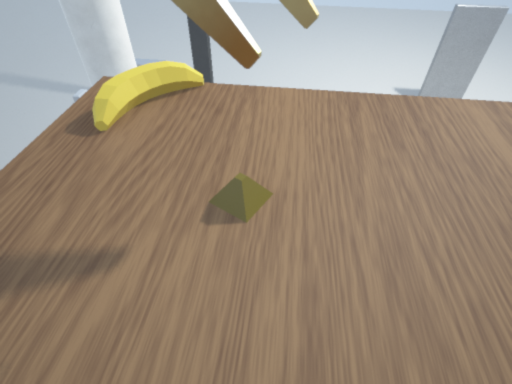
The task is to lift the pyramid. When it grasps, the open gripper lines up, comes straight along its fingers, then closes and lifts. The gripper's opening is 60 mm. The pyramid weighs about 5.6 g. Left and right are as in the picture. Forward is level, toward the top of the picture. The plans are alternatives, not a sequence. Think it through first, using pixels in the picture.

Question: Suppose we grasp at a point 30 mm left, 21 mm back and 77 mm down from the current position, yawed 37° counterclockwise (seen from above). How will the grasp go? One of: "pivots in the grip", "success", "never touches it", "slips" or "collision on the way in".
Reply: Open fingertips: (227, 156) and (233, 225)
Their height above the table: 10 mm
Way in: clear.
The fingers overlap it by 4 mm from their tips.
They meet a corner or a slope.
That's too steep for friction to hold.
Answer: slips

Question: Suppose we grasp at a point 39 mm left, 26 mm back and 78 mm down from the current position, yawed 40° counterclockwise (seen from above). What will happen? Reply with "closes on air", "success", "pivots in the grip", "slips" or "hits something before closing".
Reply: Open fingertips: (210, 161) and (219, 232)
Their height above the table: 9 mm
Way in: clear.
Between the pads: nothing. They close 3 mm short of it.
Answer: closes on air

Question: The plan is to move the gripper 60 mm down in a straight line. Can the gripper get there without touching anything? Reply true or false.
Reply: Path of the gripper's tip: (287, 40) to (279, 143)
Height above the table: 87 mm to 26 mm
Nothing is in the way.
Answer: true
